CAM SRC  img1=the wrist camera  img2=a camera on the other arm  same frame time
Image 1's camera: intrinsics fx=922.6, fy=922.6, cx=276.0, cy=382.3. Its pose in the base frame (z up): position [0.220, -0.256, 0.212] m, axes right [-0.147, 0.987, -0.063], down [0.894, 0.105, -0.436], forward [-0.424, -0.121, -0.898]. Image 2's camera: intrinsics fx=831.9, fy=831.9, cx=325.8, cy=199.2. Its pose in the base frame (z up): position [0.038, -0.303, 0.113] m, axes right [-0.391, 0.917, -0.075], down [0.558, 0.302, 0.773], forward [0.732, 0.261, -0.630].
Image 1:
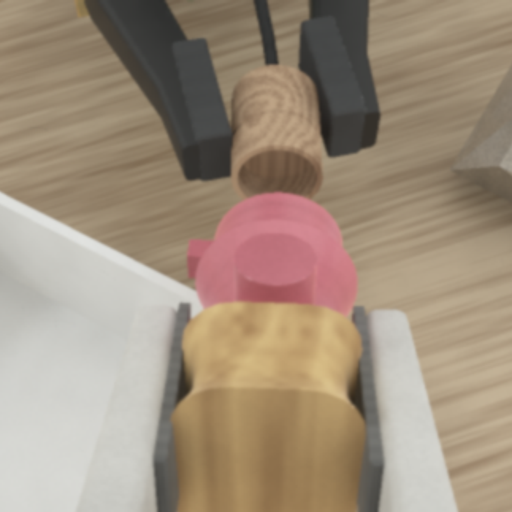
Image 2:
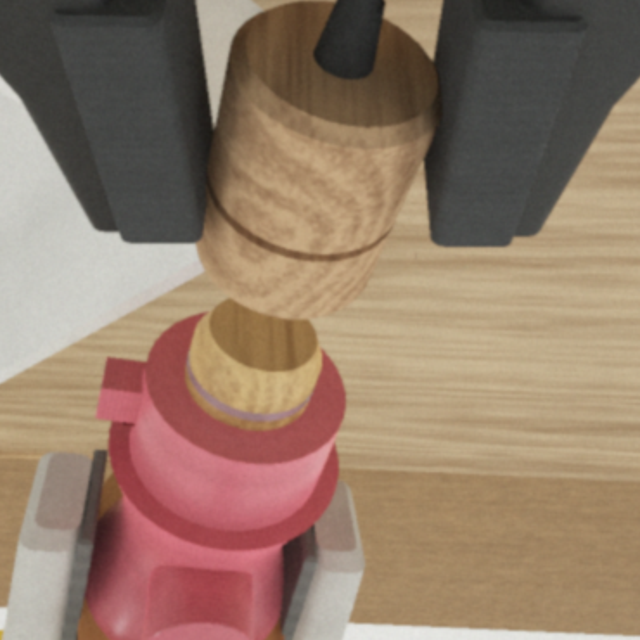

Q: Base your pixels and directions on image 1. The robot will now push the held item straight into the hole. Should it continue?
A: No. Tilt the held item's tail end 3° right and 14° away from the camera, pivoting on its tip. Shift the held item 2.0 mm away from the camera. Then slide it straight in.
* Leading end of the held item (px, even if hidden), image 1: [279, 222]
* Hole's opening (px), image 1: [277, 179]
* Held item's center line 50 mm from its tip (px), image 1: [270, 413]
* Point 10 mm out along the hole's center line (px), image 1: [278, 216]
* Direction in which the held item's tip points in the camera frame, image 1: [0.03, -0.71, 0.70]
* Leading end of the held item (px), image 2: [264, 331]
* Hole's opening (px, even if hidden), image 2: [285, 243]
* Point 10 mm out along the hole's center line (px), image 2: [268, 300]
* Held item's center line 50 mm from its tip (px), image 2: [182, 584]
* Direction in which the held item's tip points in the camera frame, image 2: [0.27, -0.81, -0.52]
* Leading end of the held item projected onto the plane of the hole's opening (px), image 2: [287, 258]
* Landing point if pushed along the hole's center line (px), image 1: [278, 172]

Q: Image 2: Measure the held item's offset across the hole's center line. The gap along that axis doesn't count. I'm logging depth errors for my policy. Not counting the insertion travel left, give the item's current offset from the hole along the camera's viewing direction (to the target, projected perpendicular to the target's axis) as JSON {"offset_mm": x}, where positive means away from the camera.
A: {"offset_mm": -1.9}

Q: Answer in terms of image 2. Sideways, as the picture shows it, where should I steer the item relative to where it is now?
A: Further left
